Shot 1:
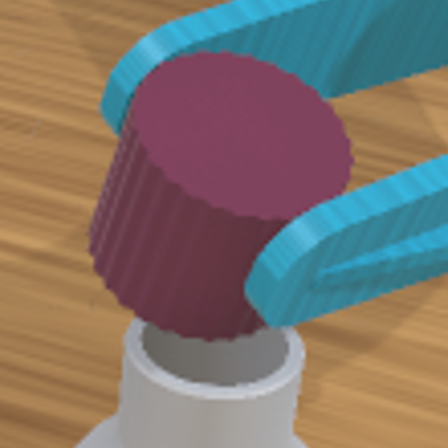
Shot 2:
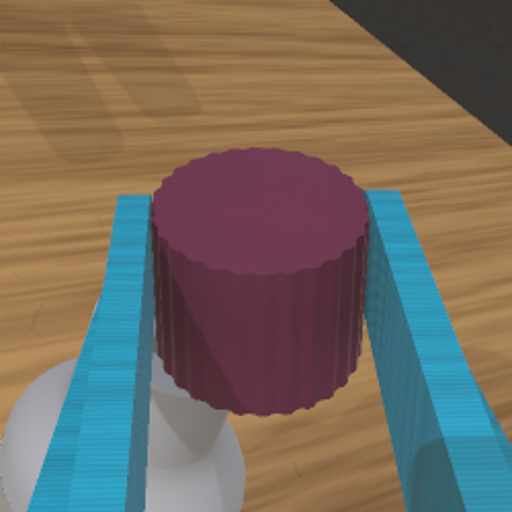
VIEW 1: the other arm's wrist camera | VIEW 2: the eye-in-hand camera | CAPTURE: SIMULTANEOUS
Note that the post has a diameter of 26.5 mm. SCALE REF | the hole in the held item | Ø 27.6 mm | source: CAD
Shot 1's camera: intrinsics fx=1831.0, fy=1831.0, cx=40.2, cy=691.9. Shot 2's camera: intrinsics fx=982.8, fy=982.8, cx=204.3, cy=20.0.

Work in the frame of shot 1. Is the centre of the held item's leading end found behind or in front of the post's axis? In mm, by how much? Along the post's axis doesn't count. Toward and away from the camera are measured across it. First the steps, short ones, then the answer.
Shot 1: lower end at [191, 257], post at [215, 342]
Shot 2: lower end at [258, 337], post at [172, 330]
Let g be the gap along the axis, d the offset away from shot 1's camera, and s the offset to the right in shot 1
s ≈ -4.9 mm
In shot 1 it looks 11.9 mm out along the axis: 0.83 g + 0.56 d + 0.01 s = 11.9
In shot 2 it looks 12.8 mm across the axis (right is positive): 0.87 d - 0.49 s = 12.8
Solving: g = 6.3 mm, d = 12.0 mm
=> behind, 12.0 mm

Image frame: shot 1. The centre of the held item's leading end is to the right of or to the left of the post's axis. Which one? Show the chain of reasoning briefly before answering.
Lower end at [191, 257], post at [215, 342]
Gap along the axis ≈ 6.4 mm
Pushed straight on, it lands at [187, 294]
Its miss has a component of 32.9 px to the left
Scale that way ≈ 6.72 px/mm
Offset = 32.9 / 6.72 = 4.9 mm
=> left

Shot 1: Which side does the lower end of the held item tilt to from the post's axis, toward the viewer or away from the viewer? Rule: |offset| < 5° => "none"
away

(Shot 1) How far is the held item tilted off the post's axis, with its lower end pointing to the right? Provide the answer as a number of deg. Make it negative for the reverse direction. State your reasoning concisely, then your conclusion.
Lower end at [191, 257]
20 mm back along its center line: [233, 159]
If it were straight, that would be at [205, 134]
The difference has a component of 30.6 px to the right
At about 7.13 px/mm, that's 30.6 / 7.13 = 4.3 mm
Its top leans asin(4.3 / 20) = 12° that way, so its lower end points to the left
=> -12
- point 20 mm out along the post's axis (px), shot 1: [230, 221]
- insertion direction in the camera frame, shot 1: [-0.04, 0.71, 0.71]
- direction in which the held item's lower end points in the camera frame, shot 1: [-0.22, 0.49, 0.84]
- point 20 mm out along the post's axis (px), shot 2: [209, 232]
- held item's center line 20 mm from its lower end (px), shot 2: [259, 232]
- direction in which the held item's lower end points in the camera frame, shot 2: [0.02, 0.91, 0.41]
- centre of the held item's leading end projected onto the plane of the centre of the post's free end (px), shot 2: [245, 367]

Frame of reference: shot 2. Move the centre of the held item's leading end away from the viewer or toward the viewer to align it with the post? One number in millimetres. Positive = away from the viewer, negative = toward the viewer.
1.0
